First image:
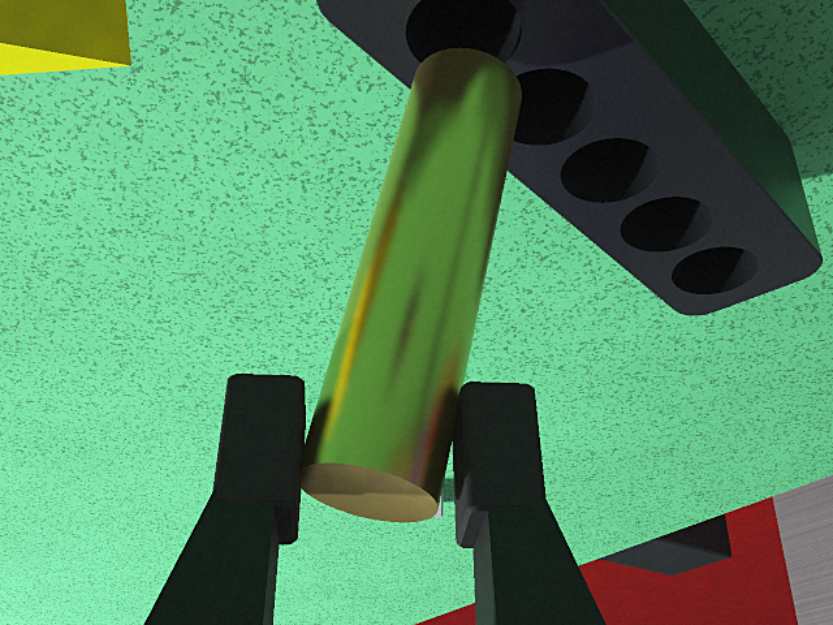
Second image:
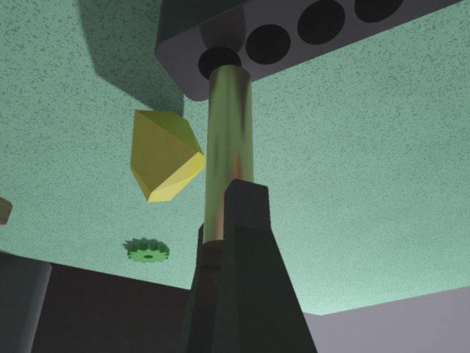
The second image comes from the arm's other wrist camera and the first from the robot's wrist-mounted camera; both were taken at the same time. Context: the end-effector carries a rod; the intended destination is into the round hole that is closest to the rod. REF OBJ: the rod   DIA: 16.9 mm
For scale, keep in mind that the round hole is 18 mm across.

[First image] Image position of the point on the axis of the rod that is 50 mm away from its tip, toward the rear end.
[396, 372]
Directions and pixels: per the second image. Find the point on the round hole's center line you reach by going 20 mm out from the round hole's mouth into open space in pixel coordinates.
[221, 99]
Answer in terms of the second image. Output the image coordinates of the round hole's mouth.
[219, 65]
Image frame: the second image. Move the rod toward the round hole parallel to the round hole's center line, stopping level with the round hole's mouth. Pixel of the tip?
[229, 66]
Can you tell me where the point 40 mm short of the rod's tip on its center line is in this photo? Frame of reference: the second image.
[229, 170]
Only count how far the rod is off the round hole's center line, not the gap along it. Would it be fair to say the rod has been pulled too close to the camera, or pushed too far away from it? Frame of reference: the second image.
pushed
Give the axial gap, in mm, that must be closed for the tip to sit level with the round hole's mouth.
8.4 mm
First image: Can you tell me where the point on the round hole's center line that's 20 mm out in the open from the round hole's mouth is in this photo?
[464, 128]
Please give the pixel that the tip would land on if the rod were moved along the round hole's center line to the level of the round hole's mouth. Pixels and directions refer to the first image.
[466, 53]
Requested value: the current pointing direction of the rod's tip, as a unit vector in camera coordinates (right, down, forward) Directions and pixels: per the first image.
[0.20, -0.83, 0.52]
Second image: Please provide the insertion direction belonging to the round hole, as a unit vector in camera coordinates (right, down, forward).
[-0.07, -0.84, 0.54]
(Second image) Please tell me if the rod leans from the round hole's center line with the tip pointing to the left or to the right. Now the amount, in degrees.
right, 3°
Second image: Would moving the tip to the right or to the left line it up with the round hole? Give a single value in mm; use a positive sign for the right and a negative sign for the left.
-4.0
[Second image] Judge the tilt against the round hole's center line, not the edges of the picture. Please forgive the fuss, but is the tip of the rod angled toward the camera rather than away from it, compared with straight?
Yes
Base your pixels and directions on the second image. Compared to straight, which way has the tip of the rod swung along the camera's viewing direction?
Toward the camera
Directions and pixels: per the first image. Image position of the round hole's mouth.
[463, 33]
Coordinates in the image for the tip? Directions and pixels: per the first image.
[467, 91]
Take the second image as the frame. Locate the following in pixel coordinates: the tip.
[230, 80]
